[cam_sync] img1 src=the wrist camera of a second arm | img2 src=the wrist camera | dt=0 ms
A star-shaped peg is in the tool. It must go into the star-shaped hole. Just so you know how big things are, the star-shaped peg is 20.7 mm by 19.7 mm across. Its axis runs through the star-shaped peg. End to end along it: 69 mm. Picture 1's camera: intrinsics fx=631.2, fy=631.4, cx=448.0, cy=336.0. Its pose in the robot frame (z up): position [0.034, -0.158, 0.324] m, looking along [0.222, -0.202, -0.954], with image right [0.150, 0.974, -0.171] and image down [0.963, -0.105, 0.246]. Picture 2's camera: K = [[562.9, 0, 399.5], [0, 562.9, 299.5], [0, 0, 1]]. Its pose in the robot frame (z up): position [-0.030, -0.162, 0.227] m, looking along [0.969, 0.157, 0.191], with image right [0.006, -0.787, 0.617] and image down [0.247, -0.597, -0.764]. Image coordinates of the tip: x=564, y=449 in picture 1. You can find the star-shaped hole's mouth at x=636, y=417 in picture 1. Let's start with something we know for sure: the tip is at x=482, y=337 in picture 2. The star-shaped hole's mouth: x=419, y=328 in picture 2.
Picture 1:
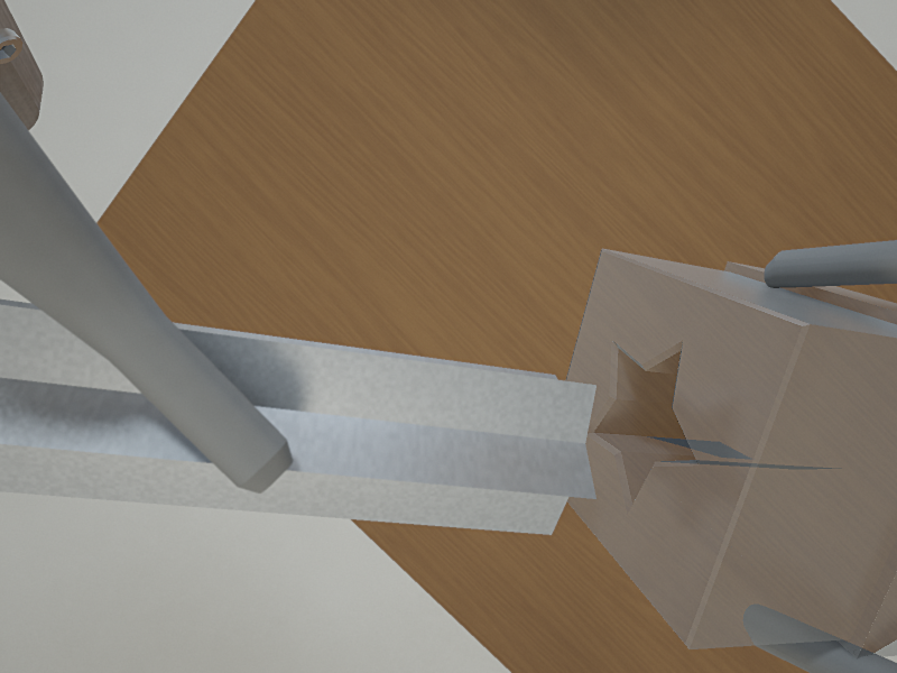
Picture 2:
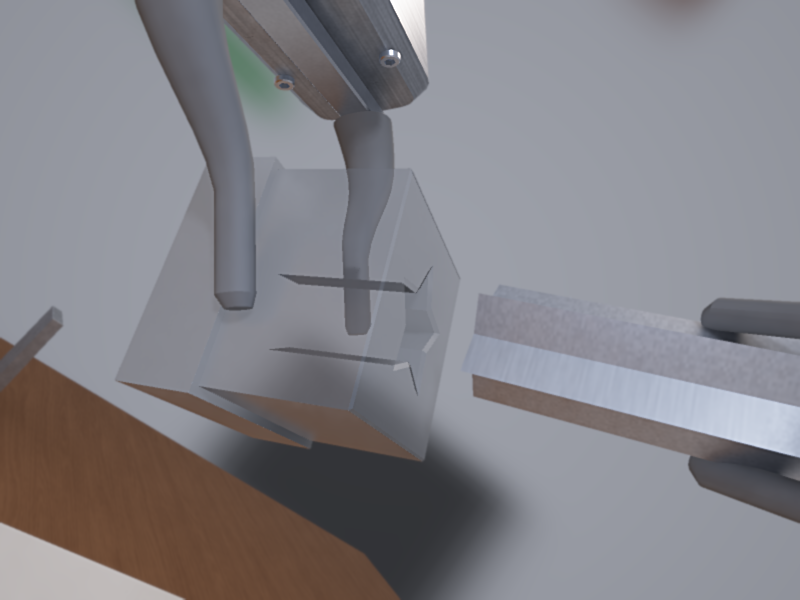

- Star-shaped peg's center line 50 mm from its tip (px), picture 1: x=135, y=401
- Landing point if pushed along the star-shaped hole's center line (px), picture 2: x=427, y=332

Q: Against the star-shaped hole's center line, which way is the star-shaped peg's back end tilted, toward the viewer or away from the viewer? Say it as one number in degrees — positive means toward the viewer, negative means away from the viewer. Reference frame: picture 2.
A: 2
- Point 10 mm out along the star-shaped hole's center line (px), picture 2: x=475, y=334
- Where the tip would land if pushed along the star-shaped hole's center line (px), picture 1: x=631, y=453
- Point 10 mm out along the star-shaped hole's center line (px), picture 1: x=569, y=412

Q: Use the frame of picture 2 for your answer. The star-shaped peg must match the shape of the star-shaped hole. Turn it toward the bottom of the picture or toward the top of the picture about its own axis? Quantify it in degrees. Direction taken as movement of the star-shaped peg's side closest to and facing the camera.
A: Down, 3°

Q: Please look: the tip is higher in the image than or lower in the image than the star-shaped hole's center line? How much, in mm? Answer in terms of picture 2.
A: Lower, 0.5 mm
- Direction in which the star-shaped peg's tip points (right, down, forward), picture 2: [-0.90, -0.19, 0.39]

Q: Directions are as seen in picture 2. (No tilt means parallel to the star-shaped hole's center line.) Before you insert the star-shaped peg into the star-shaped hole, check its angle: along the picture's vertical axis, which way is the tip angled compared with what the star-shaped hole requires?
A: Up

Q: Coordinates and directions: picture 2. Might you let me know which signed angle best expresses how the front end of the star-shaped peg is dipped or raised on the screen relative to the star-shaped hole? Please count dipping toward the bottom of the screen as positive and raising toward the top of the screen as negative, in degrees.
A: -7°

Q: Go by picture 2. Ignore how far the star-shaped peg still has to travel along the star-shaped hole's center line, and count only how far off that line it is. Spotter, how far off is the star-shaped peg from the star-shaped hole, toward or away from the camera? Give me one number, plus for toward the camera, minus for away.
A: -4.7 mm

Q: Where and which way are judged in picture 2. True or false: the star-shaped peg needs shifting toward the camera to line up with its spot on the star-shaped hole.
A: True
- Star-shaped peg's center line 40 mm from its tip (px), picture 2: x=743, y=397
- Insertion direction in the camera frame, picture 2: [-0.93, -0.08, 0.36]
